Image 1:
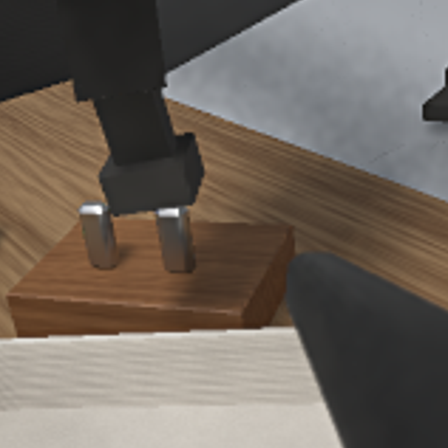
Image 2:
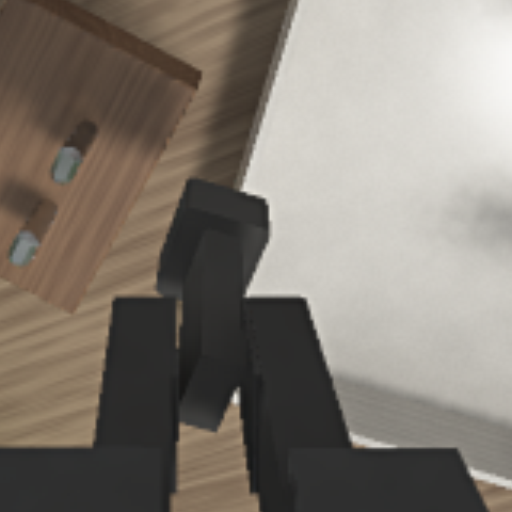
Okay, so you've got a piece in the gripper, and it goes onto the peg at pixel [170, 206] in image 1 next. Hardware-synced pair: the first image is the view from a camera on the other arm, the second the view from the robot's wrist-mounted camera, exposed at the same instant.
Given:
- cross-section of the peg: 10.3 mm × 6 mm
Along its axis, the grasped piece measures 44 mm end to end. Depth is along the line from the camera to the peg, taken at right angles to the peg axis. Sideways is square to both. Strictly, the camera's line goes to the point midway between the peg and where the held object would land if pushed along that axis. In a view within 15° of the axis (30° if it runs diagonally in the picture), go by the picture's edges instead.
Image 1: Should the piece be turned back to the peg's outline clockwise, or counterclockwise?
clockwise
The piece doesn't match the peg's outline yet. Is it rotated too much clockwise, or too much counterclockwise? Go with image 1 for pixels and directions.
It's rotated too much counterclockwise.
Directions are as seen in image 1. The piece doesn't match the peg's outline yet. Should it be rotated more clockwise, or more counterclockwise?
It should be rotated more clockwise.
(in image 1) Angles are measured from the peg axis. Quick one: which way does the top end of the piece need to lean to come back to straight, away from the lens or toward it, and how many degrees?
Away from the lens, 3°
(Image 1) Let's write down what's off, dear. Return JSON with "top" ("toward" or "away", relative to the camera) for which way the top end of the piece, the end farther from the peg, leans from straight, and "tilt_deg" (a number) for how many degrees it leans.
{"top": "toward", "tilt_deg": 3}
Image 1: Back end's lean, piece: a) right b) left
b
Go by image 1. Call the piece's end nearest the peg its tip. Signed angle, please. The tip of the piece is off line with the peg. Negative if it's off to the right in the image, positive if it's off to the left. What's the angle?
-7°
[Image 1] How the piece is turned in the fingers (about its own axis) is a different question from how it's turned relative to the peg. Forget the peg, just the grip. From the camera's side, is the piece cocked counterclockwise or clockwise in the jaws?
clockwise
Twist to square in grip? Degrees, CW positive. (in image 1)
-17°
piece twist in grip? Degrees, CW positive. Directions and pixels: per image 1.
+17°
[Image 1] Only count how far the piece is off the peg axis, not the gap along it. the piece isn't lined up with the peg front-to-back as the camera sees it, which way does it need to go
back, away from the camera
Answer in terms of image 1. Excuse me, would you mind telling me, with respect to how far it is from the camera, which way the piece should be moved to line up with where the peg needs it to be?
Farther from the camera
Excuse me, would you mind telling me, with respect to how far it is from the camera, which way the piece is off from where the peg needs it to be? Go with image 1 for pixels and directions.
Too near the camera
